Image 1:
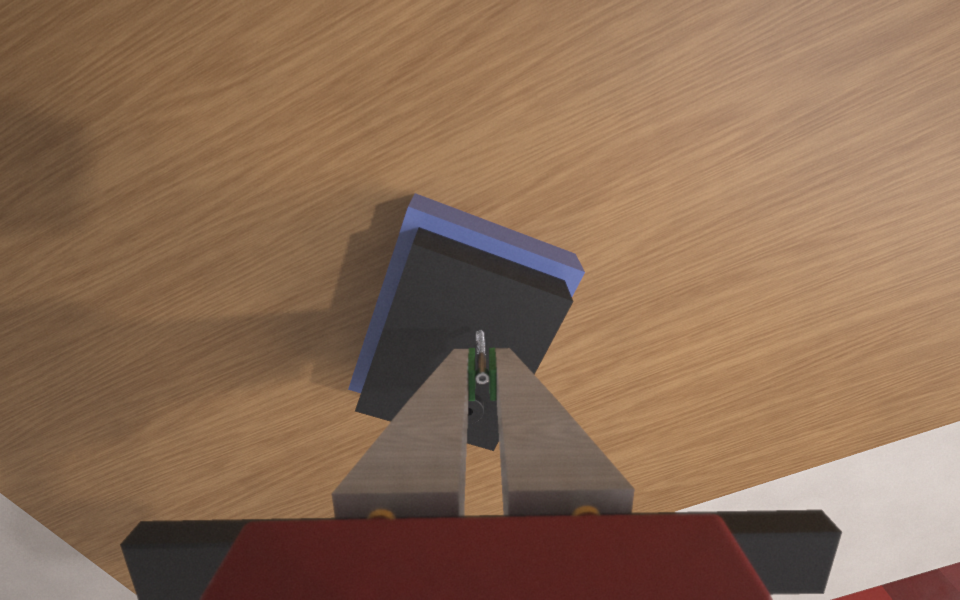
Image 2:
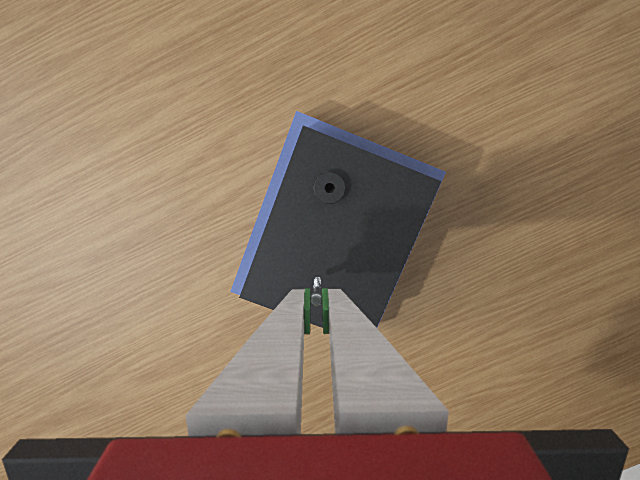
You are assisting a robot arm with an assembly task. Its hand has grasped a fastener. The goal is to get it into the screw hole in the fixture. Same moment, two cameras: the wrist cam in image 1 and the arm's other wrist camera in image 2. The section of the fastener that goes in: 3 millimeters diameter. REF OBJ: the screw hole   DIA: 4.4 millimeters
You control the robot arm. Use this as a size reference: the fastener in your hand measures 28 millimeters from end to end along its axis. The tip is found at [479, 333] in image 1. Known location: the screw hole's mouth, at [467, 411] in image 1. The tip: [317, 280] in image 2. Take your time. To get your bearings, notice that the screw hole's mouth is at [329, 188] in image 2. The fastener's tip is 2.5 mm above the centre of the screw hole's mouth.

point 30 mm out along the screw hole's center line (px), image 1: [466, 467]
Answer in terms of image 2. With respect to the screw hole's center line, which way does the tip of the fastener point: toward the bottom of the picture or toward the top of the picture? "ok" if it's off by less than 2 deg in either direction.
ok
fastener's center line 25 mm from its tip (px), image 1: [482, 373]
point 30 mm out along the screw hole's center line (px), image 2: [332, 193]
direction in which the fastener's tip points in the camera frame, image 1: [-0.04, -0.45, 0.89]
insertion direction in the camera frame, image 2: [-0.01, -0.19, 0.98]
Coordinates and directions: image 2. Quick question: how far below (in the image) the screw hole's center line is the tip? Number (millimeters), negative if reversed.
39.5
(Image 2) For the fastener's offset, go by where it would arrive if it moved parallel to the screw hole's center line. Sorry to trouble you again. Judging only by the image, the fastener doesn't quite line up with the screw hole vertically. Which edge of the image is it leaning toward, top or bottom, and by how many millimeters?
Bottom, 39.5 mm
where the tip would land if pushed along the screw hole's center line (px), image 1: [479, 329]
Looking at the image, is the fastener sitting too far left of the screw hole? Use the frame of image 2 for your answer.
Yes
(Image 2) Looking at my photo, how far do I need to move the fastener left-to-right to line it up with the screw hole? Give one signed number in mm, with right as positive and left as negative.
+5.1 mm
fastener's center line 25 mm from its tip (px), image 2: [316, 298]
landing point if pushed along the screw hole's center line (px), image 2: [317, 278]
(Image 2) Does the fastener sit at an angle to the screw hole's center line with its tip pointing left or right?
right
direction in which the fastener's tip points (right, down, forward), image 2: [0.02, -0.17, 0.98]
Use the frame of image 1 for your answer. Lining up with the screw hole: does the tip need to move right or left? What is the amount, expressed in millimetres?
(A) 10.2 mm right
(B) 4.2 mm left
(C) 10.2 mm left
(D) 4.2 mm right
B
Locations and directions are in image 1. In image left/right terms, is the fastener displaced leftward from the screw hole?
No
